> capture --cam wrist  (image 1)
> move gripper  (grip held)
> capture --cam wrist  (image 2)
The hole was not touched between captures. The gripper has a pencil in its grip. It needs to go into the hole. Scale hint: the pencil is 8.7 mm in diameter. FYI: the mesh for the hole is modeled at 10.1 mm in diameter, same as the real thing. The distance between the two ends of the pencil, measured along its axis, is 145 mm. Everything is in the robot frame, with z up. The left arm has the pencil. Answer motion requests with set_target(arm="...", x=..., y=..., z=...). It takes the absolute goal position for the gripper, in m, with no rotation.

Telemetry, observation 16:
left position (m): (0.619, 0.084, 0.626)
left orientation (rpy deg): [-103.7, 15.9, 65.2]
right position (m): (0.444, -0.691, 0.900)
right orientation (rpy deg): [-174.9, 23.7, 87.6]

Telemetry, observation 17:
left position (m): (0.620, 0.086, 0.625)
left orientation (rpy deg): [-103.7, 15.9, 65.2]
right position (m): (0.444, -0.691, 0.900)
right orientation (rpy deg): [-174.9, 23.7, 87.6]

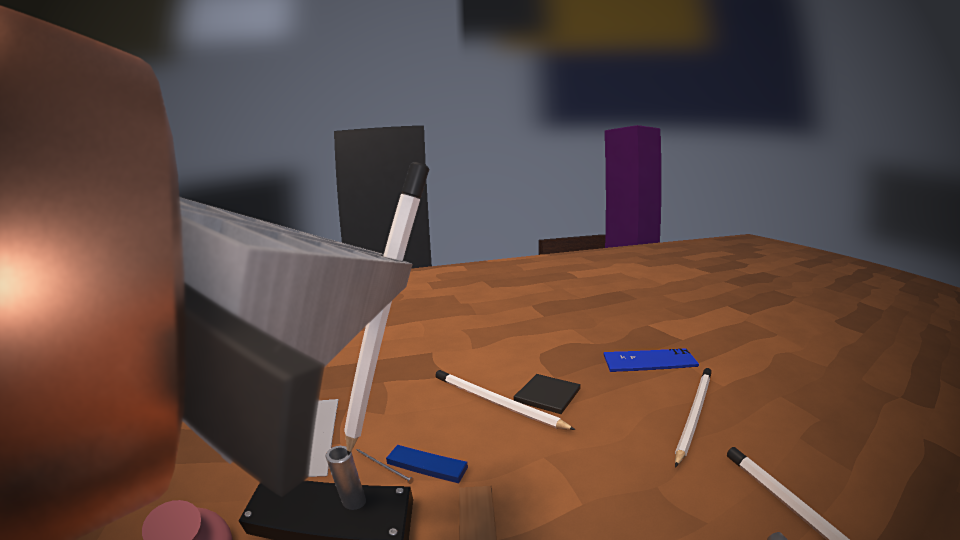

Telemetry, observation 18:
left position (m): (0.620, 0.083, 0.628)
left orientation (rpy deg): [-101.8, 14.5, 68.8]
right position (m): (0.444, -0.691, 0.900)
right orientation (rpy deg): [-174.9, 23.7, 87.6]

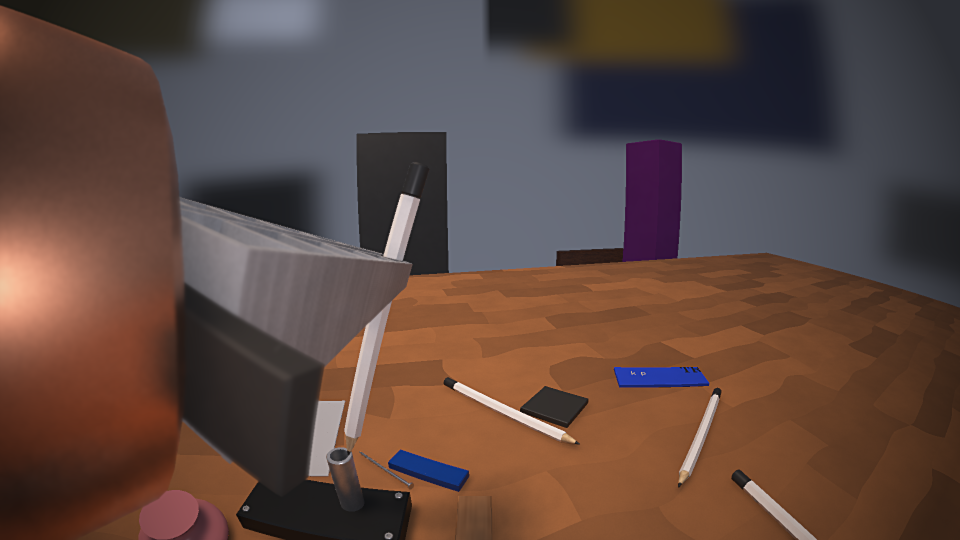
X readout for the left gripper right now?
0.620

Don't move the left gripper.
set_target(arm="left", x=0.620, y=0.083, z=0.628)

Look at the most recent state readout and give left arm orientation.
[-101.8, 14.5, 68.8]

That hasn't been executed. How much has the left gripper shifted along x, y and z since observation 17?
(0.000, -0.003, 0.003)
